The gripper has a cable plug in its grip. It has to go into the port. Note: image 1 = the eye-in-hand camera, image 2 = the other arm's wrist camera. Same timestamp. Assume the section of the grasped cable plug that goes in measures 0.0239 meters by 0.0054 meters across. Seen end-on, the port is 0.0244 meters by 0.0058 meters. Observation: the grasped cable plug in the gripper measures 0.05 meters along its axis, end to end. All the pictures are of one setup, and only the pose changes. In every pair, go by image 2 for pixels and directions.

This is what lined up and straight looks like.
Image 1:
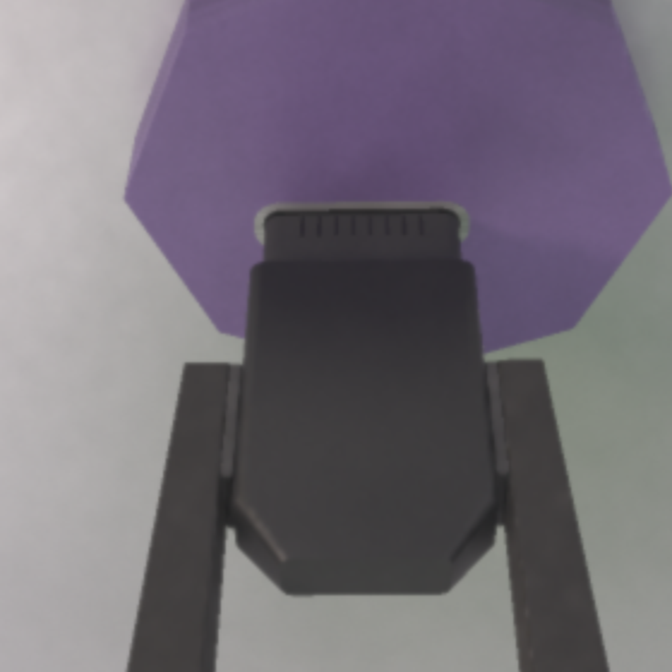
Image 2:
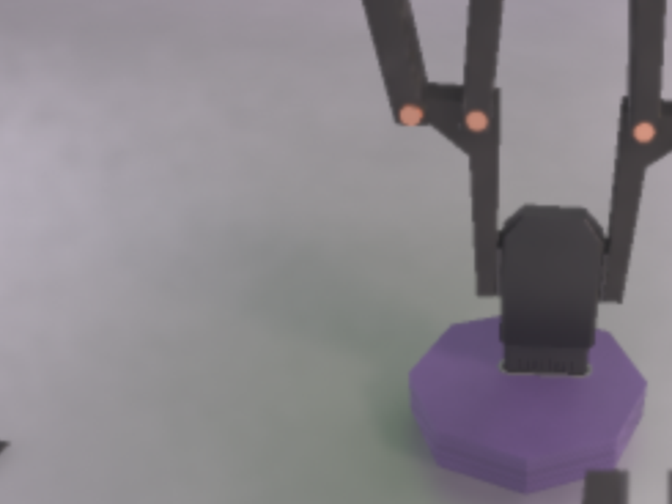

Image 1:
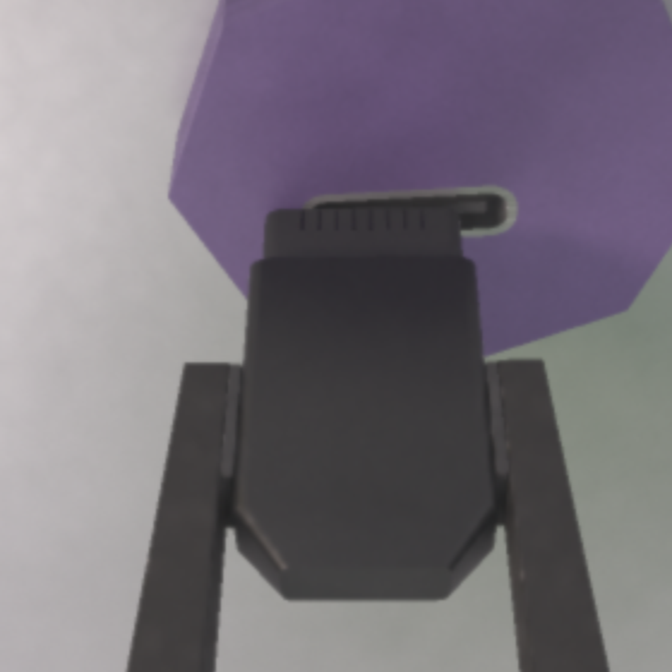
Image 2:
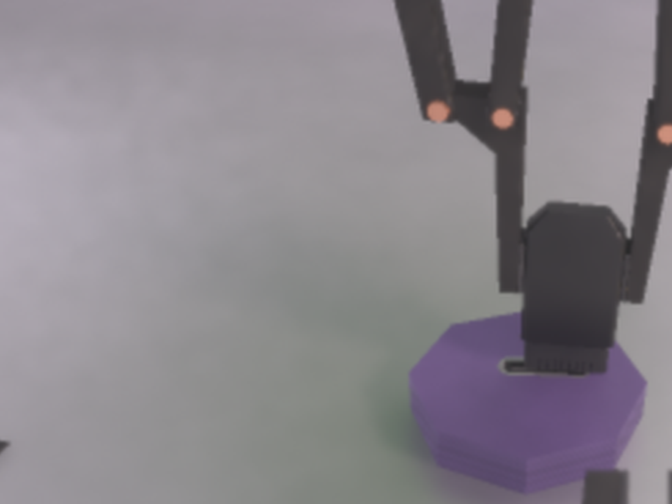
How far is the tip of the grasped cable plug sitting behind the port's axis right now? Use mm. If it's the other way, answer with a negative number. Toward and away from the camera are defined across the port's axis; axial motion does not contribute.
0.7

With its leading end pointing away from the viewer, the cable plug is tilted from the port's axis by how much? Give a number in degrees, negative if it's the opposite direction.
-3

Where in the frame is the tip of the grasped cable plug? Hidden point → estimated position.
(565, 366)

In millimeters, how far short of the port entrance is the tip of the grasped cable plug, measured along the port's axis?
0.3 mm

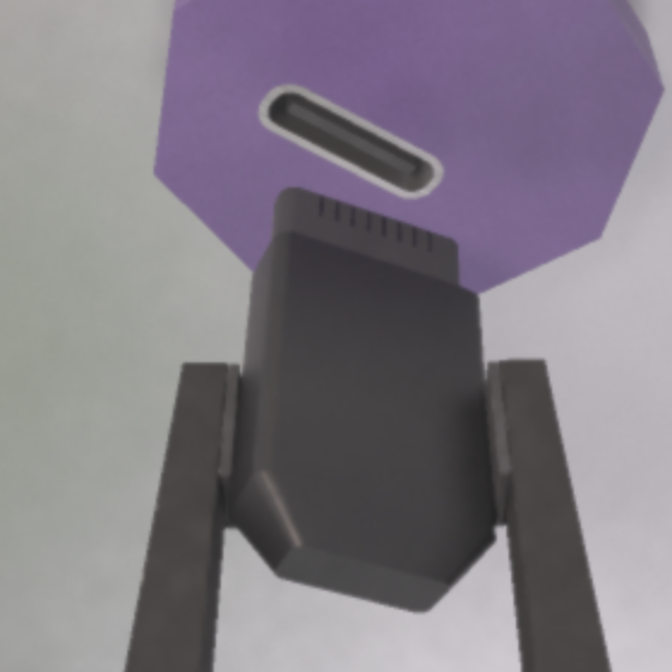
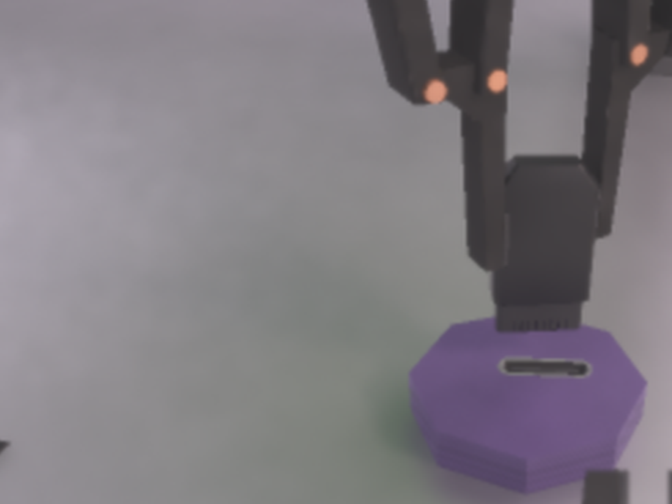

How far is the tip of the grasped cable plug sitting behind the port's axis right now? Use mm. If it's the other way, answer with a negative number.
0.9

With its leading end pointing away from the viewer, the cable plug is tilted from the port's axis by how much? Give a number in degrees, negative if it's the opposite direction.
-2

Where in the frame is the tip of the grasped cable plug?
(537, 326)

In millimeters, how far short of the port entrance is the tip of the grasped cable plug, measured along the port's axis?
13.6 mm
